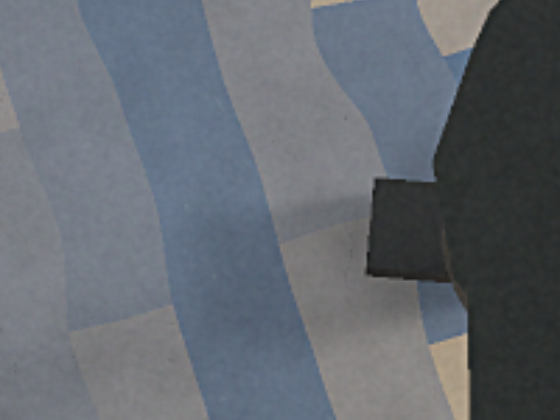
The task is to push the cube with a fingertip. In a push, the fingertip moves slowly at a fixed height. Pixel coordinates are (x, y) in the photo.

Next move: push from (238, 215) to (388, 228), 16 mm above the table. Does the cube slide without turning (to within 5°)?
Yes.
